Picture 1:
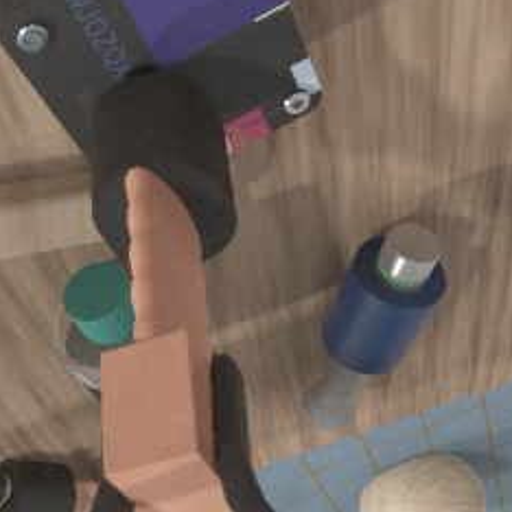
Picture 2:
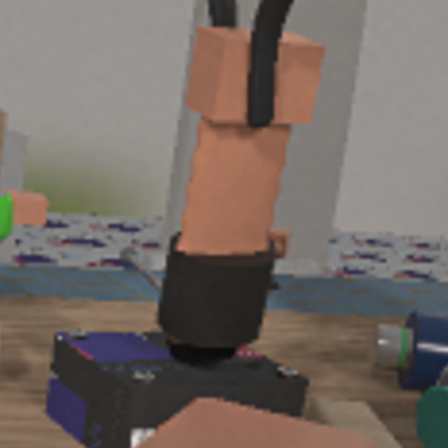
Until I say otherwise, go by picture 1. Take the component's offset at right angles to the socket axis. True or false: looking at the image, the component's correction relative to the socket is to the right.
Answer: True
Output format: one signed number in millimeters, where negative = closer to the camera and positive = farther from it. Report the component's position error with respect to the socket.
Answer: -7.0
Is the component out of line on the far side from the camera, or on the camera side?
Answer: On the camera side, 7.0 mm.
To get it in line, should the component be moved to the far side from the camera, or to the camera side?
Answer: To the far side from the camera, 7.0 mm.
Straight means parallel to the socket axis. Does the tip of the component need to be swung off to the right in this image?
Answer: No.
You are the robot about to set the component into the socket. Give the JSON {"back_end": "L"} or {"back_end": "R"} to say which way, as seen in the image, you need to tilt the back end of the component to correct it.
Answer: {"back_end": "R"}
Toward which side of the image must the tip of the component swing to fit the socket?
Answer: Left
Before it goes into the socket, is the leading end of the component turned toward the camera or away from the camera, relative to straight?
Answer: away
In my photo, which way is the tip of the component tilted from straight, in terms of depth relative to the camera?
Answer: Away from the camera
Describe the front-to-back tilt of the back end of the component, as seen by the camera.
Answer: Leaning toward the camera
